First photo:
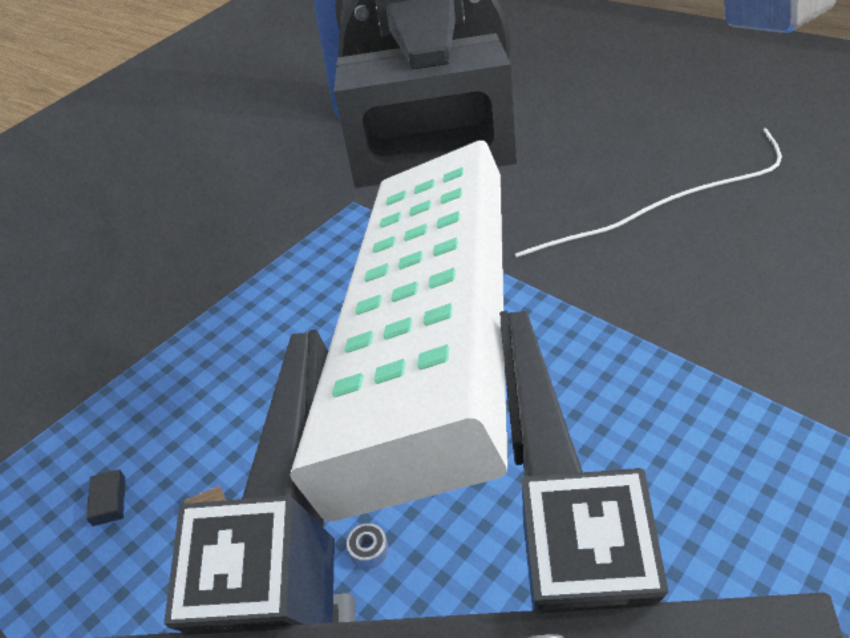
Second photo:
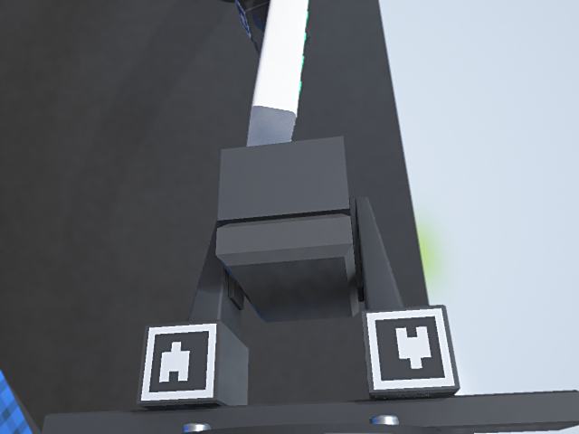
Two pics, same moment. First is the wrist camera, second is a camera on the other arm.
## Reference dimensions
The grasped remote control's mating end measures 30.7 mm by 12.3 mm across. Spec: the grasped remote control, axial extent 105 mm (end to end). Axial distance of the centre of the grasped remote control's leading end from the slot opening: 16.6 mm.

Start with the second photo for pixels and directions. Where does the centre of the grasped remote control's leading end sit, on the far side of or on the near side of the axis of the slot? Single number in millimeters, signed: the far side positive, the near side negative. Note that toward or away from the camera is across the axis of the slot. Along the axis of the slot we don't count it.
0.5

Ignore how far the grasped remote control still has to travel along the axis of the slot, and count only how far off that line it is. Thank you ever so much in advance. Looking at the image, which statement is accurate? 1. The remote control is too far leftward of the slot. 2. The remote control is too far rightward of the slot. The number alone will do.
1

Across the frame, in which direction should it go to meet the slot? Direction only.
right
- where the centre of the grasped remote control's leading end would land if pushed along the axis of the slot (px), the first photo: (435, 154)
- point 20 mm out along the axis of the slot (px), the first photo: (434, 161)
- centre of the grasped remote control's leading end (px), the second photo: (267, 146)
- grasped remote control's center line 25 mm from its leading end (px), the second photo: (275, 89)
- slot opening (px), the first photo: (429, 129)
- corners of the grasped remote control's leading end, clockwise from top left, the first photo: (378, 182), (484, 138), (502, 179), (398, 220)

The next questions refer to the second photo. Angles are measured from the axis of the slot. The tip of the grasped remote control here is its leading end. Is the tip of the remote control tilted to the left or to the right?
The tip is tilted to the left.

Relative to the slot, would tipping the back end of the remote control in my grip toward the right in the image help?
No

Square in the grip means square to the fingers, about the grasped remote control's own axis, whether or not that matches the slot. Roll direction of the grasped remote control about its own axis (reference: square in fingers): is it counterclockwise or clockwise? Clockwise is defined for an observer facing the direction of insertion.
counterclockwise
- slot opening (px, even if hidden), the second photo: (295, 194)
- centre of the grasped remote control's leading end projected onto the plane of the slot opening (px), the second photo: (267, 195)
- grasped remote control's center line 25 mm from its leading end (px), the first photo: (433, 223)

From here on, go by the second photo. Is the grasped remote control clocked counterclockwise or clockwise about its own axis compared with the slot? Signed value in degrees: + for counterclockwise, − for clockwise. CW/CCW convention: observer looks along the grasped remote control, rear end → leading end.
17.4

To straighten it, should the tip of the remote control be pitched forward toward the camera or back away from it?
The tip should be pitched back away from the camera.

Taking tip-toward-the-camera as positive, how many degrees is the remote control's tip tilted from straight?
6.6 degrees
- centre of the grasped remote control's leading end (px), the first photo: (439, 181)

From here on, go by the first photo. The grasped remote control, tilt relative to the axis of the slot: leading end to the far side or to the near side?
far side

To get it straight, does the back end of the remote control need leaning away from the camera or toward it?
Away from the camera
